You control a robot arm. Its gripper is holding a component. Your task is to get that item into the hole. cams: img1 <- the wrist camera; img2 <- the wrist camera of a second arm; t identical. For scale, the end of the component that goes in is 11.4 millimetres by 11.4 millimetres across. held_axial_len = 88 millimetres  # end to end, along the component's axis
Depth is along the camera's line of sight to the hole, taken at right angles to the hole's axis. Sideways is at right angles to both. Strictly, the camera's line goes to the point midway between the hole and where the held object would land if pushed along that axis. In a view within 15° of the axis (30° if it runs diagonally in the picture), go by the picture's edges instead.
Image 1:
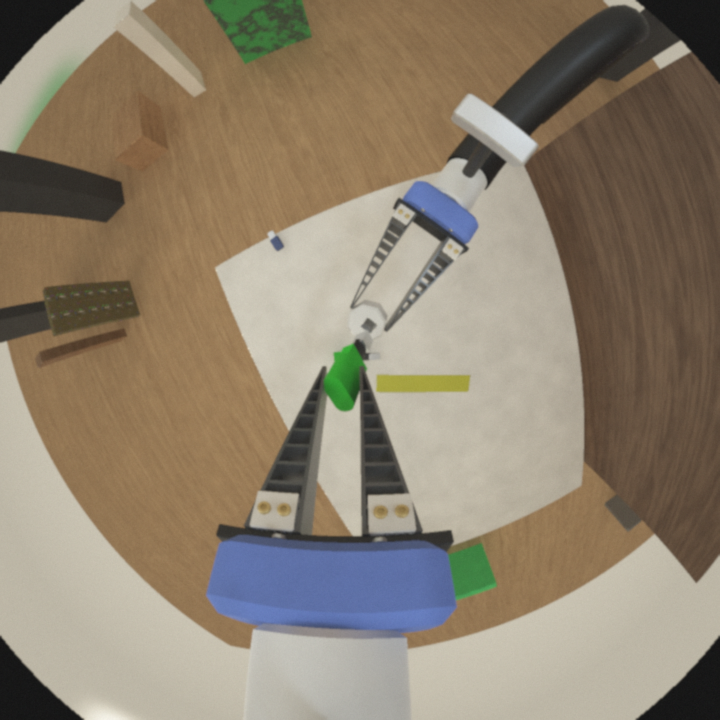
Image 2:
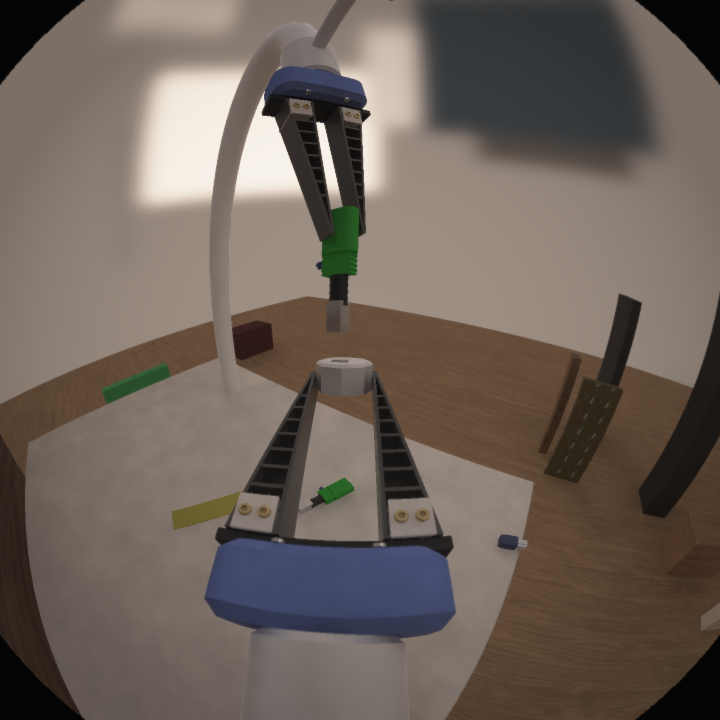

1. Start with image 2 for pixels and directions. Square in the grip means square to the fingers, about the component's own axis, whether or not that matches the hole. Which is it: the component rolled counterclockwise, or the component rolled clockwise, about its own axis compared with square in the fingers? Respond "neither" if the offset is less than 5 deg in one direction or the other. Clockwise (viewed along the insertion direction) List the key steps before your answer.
Across its leading end, its midline runs from [331, 332] to [344, 332]
Square in the fingers, that would run from [334, 332] to [341, 332]
So it's rolled about 28° counterclockwise
Final answer: counterclockwise
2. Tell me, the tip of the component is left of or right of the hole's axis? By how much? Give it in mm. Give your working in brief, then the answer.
Leading end at [337, 332], hole at [339, 360]
Gap along the axis ≈ 18.9 mm
Pushed straight in, it lands at [337, 359]
Its miss has a component of 1.8 px left
Scale that way ≈ 1.47 px/mm
Offset = 1.8 / 1.47 = 1.2 mm
Final answer: 1.2 mm left
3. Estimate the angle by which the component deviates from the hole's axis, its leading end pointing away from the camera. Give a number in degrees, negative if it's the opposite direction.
-3
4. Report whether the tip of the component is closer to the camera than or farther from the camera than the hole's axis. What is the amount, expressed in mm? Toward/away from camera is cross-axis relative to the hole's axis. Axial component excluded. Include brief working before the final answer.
Image 2: leading end at [337, 332], hole at [339, 360]
Image 1: leading end at [365, 337], hole at [369, 325]
Let g be the gap along the axis, d the offset away from image 2's camera, and s the offset to the right in image 2
s ≈ -1.2 mm
In image 2 it looks 19.3 mm out along the axis: 0.99 g + 0.15 d = 19.3
In image 1 it looks 10.8 mm out along the axis: 0.37 g + 0.92 d - 0.11 s = 10.8
Solving: g = 18.9 mm, d = 4.0 mm
Final answer: 4.0 mm farther
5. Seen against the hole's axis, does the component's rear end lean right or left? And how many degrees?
0 deg
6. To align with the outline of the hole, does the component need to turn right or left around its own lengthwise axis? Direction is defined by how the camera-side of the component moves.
right
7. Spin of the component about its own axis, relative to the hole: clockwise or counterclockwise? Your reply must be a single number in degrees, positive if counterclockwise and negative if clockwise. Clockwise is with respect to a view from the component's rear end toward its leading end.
-27
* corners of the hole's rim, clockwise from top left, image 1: [367, 317], [377, 325], [370, 333], [360, 326]
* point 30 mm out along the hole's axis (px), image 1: [363, 337]
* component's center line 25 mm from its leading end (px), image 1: [359, 350]
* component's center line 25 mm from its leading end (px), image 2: [338, 295]
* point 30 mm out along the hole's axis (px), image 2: [339, 316]
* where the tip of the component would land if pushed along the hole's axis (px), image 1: [368, 329]
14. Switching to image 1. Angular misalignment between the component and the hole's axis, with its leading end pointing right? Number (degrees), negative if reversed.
+1
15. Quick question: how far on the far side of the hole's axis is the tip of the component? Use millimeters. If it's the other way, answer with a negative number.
+4.2
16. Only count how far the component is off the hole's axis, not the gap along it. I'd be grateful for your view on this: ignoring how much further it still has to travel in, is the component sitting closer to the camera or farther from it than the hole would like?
farther
